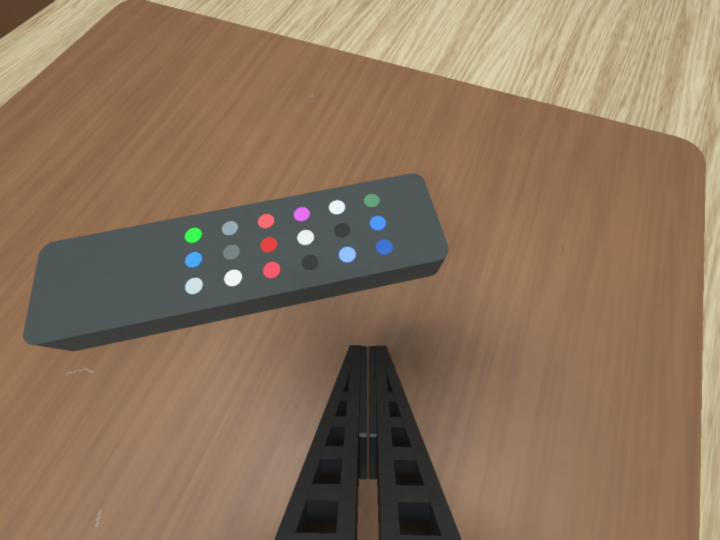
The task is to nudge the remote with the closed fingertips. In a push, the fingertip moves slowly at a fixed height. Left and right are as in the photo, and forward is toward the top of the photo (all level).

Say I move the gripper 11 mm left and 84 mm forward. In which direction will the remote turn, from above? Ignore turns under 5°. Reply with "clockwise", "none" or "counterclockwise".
counterclockwise
